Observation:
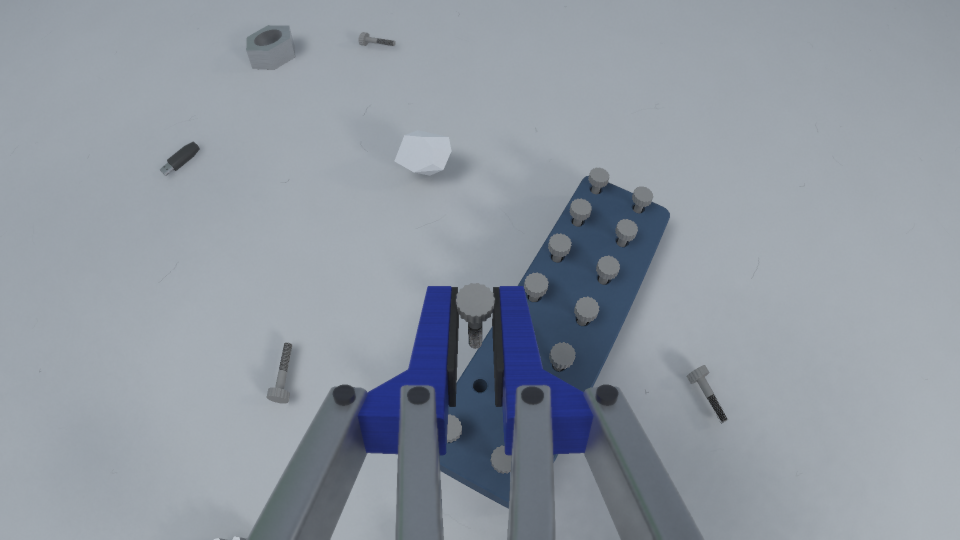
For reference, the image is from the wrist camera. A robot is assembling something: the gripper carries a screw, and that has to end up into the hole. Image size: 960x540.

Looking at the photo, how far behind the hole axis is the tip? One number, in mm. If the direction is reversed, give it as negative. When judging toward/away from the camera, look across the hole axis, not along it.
-5.9

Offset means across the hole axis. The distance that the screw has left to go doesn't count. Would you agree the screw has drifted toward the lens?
Yes

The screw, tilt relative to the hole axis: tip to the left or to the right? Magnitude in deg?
0 degrees

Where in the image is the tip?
(475, 342)

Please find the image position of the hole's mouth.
(480, 385)

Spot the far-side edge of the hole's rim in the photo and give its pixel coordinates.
(480, 378)

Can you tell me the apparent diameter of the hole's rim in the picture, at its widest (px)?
15 px

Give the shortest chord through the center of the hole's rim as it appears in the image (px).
13 px

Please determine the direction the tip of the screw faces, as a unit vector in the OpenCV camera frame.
[0.00, 0.54, 0.84]

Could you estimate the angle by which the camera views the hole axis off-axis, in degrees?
20 degrees

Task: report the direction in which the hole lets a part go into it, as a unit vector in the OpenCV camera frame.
[0.00, 0.54, 0.84]

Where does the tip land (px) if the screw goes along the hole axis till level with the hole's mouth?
(475, 399)
